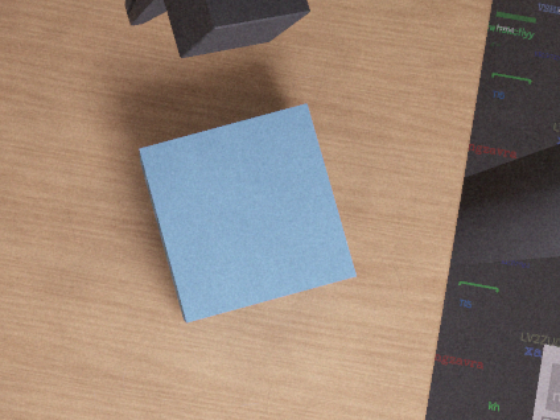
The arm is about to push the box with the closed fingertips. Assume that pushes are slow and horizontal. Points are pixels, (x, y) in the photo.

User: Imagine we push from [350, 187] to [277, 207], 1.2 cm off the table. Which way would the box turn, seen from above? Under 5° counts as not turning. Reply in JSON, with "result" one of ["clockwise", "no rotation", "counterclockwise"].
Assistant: {"result": "no rotation"}
